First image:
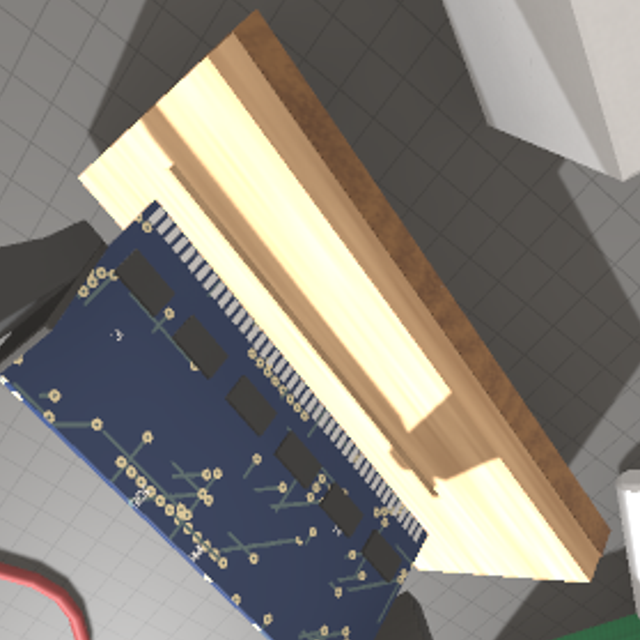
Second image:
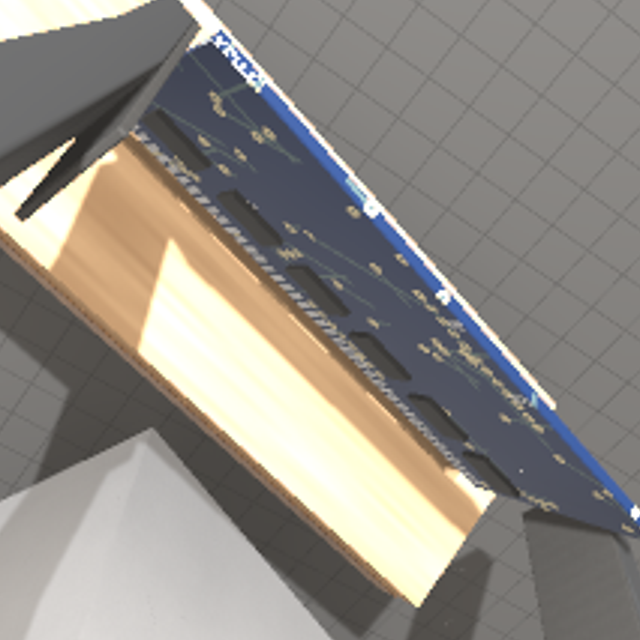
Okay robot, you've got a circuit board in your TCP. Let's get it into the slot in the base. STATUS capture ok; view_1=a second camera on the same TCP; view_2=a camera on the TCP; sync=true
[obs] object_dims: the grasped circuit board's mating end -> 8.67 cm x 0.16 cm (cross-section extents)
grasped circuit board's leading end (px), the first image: (306, 386)
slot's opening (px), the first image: (318, 351)
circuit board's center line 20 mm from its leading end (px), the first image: (251, 464)
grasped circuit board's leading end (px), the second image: (312, 312)
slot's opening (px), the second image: (299, 313)
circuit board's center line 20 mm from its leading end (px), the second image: (379, 317)
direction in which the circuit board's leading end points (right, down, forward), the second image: [-0.52, 0.00, 0.85]
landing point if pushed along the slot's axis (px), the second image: (288, 310)
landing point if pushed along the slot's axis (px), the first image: (326, 356)
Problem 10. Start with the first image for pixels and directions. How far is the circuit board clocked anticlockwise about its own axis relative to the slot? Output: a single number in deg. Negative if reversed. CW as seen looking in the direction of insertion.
0.0
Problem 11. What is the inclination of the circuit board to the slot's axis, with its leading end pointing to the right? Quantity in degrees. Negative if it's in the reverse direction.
0.8
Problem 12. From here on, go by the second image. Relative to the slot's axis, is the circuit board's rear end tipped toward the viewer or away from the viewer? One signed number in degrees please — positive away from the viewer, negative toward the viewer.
0.8
